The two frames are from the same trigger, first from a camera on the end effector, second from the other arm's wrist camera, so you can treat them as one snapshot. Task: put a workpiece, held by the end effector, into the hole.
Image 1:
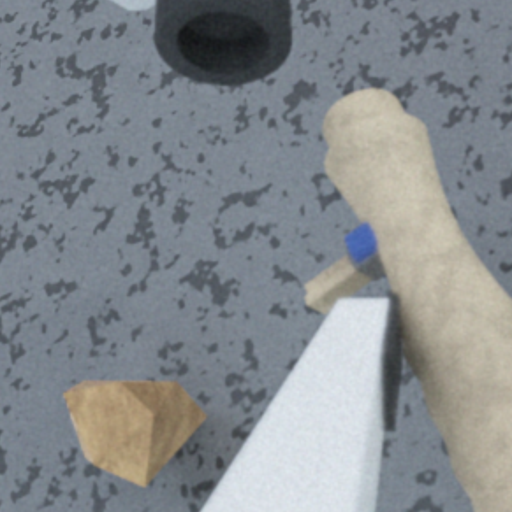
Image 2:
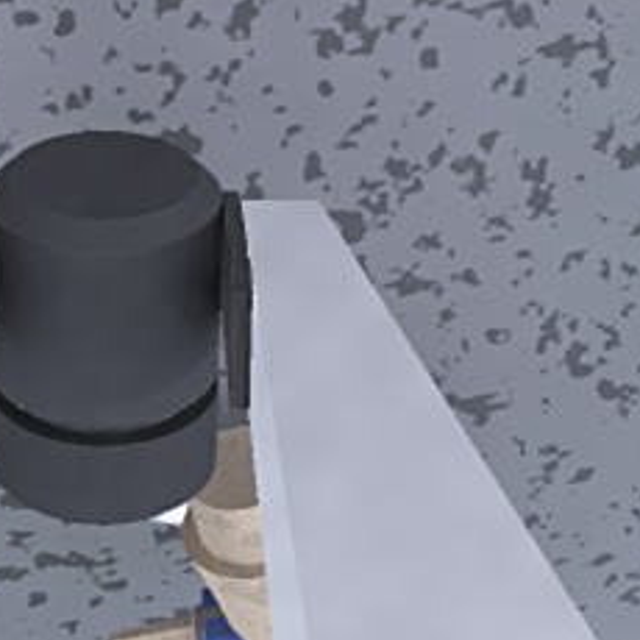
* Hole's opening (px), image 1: (223, 43)
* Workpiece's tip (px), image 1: (360, 116)
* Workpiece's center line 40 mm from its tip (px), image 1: (483, 379)
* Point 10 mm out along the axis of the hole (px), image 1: (223, 104)
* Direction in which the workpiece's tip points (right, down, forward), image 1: [-0.39, -0.74, 0.54]
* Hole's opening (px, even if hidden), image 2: (104, 460)
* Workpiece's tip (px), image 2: (242, 466)
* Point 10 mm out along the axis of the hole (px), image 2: (104, 569)
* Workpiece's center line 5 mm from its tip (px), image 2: (255, 510)
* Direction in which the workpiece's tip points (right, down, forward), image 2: [-0.24, -0.82, -0.52]
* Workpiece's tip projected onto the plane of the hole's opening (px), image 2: (245, 368)
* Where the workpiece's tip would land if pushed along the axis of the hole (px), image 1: (356, 60)

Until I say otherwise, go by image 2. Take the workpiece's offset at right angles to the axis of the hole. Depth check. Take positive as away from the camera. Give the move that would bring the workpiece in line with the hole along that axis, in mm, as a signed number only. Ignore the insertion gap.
-12.9

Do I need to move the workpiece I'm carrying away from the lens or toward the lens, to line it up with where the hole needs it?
I need to move it toward the lens.

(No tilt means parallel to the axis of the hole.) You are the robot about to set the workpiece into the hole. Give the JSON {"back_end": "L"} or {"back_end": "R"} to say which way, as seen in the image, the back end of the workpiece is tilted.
{"back_end": "R"}

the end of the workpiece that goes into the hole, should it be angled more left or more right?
right

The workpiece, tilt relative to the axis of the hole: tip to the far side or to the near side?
Near side

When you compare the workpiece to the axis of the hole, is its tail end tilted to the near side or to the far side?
Far side

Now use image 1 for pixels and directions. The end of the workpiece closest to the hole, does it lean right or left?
It leans left.
